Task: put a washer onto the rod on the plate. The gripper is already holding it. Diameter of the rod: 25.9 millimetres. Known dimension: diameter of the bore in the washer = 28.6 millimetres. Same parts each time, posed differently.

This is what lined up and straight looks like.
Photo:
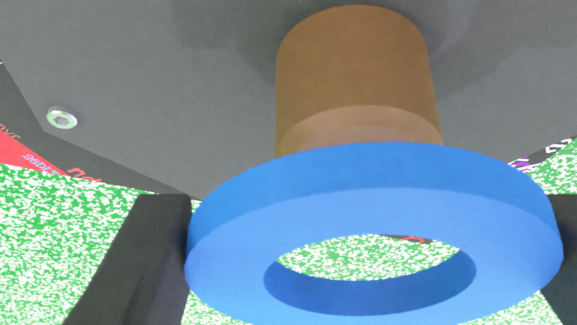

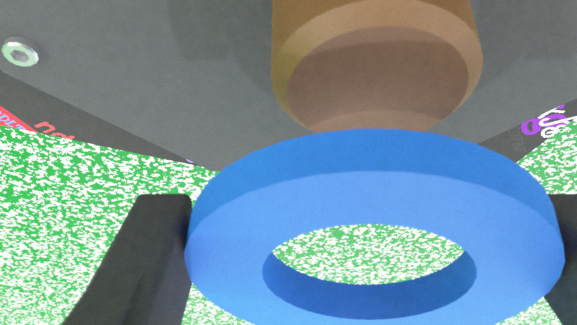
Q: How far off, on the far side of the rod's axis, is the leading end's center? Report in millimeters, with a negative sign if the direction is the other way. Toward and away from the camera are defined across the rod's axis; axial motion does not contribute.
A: +19.8

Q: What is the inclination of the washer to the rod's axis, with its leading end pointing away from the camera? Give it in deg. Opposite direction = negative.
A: +4

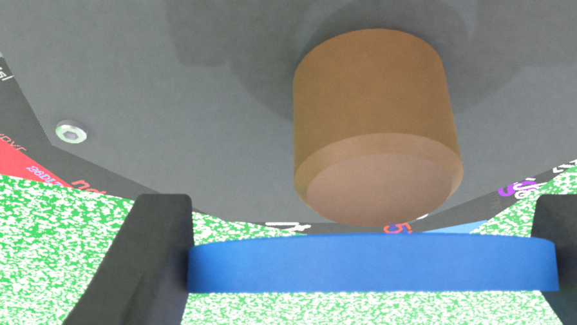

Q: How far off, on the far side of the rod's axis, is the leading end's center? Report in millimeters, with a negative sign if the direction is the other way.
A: -1.2

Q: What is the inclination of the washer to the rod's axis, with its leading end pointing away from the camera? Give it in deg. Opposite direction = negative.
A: -21
